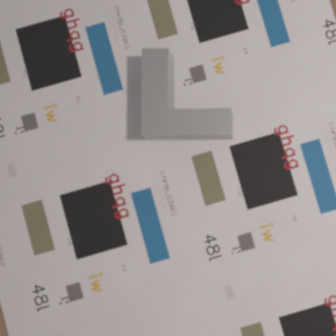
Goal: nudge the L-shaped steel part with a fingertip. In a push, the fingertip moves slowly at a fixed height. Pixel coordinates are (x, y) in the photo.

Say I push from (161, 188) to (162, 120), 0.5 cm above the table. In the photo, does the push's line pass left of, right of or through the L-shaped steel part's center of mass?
Left of it

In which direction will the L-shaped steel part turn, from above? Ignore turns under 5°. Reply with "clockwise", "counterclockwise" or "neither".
clockwise
